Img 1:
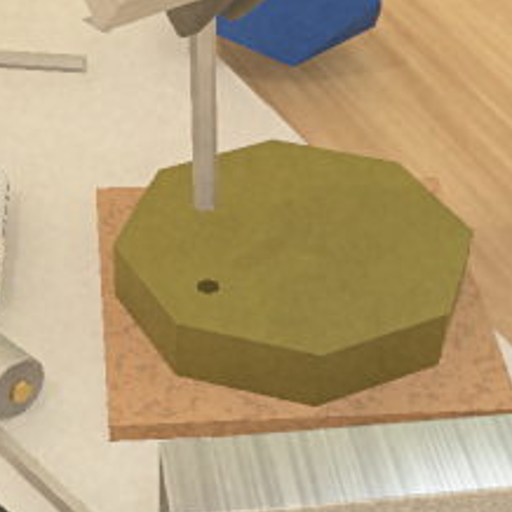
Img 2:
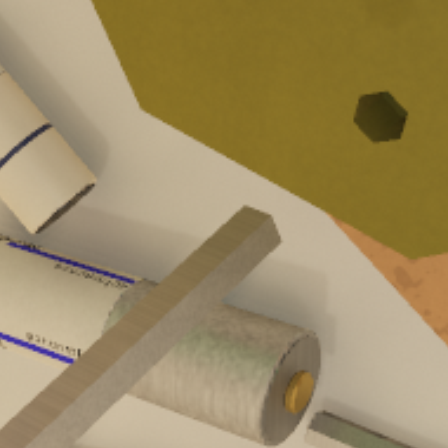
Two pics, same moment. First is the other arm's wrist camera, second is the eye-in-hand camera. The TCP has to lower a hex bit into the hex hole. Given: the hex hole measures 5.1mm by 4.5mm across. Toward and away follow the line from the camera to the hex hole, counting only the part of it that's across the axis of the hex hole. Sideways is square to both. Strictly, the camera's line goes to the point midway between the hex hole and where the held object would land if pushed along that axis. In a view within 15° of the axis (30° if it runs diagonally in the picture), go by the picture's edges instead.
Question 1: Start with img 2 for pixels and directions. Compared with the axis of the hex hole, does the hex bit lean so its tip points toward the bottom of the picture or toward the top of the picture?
up
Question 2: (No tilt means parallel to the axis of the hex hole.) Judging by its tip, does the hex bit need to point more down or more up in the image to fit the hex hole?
down
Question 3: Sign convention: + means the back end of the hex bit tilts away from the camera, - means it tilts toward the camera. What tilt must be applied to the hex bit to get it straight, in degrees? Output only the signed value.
-3
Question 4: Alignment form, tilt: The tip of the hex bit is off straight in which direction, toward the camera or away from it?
The tip is off straight by 3° toward the camera.
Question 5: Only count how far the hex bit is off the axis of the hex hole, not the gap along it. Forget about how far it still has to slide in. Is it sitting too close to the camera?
No
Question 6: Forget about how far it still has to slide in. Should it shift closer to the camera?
Yes
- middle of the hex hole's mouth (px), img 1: (208, 286)
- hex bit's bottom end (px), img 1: (205, 205)
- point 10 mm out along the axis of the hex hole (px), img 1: (209, 246)
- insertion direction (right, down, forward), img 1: [-0.01, 0.67, 0.74]
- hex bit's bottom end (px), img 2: (257, 229)
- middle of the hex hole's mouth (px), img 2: (380, 117)
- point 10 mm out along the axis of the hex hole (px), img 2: (323, 165)
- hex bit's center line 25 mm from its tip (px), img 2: (70, 405)
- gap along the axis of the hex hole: 19.9 mm
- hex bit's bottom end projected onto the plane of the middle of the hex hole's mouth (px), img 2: (374, 127)
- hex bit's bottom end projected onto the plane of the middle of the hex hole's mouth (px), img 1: (203, 287)
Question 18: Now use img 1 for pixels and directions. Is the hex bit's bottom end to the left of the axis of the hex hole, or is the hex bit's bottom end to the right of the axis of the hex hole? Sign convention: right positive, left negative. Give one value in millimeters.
-1.0
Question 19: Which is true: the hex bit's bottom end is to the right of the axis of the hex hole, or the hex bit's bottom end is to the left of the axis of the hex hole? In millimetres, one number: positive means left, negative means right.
+1.0
